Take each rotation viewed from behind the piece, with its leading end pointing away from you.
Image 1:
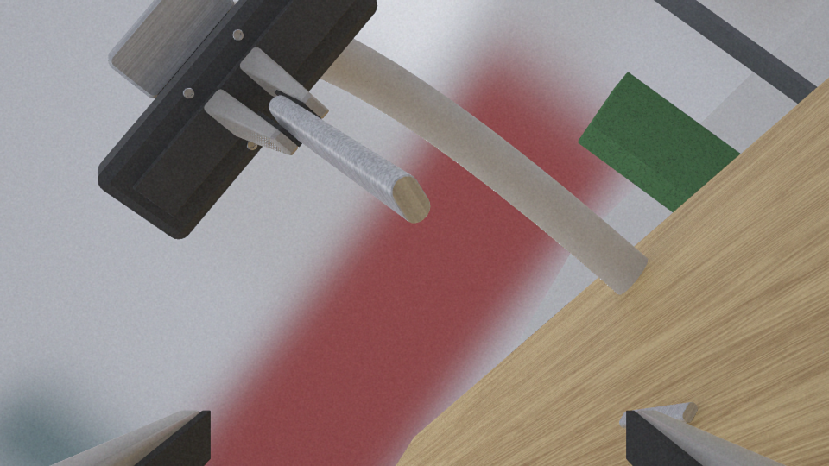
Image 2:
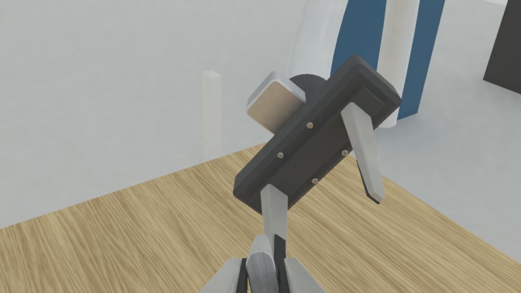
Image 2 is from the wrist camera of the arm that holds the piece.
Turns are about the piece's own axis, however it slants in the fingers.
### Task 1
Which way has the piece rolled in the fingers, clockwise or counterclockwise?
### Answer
Counterclockwise

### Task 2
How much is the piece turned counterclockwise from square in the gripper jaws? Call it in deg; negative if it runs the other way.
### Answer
13
